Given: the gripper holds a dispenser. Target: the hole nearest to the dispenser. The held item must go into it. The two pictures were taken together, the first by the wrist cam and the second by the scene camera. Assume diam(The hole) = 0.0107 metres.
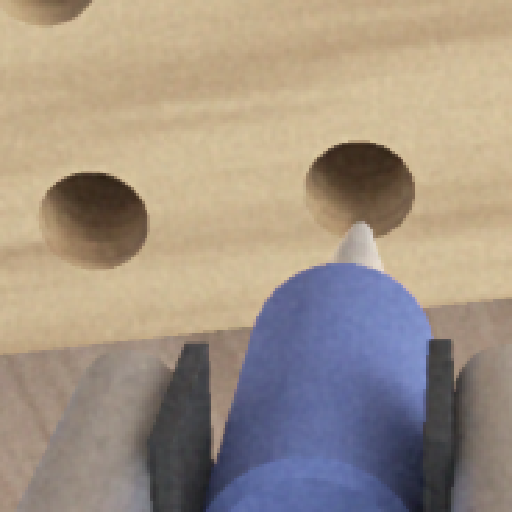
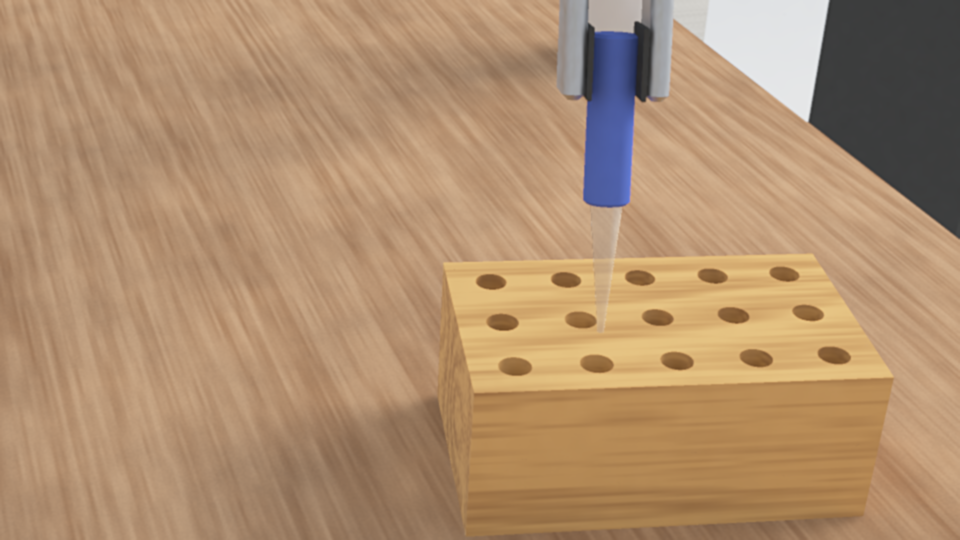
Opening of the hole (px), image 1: (359, 191)
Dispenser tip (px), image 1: (360, 232)
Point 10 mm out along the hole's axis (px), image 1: (357, 241)
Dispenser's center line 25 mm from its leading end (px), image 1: (350, 299)
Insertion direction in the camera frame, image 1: [-0.02, -0.53, 0.85]
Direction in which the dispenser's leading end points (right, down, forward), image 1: [0.00, -0.28, 0.96]
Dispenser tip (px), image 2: (600, 331)
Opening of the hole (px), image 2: (596, 363)
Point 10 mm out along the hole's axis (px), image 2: (599, 336)
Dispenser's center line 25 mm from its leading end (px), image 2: (603, 253)
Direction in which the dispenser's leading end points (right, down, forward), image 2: [-0.03, 0.97, 0.24]
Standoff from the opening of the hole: 0.0109 m
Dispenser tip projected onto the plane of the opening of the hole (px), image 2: (597, 361)
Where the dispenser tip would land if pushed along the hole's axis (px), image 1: (361, 178)

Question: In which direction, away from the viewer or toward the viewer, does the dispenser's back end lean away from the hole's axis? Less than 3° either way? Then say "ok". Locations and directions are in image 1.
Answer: Toward

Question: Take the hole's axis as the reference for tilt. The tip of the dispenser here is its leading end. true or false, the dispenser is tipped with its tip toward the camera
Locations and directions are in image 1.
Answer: false

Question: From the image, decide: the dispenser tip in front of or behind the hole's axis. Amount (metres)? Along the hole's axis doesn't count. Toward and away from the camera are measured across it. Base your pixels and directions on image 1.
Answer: In front, 0.0014 m

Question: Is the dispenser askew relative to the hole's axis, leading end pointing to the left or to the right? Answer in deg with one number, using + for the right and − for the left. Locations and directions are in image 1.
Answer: 2

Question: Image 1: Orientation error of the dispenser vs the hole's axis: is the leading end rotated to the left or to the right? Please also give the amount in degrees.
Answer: Right, 2°

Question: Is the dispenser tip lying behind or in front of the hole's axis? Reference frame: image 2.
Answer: Behind

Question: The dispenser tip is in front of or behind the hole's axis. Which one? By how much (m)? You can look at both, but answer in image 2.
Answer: Behind, 0.0014 m
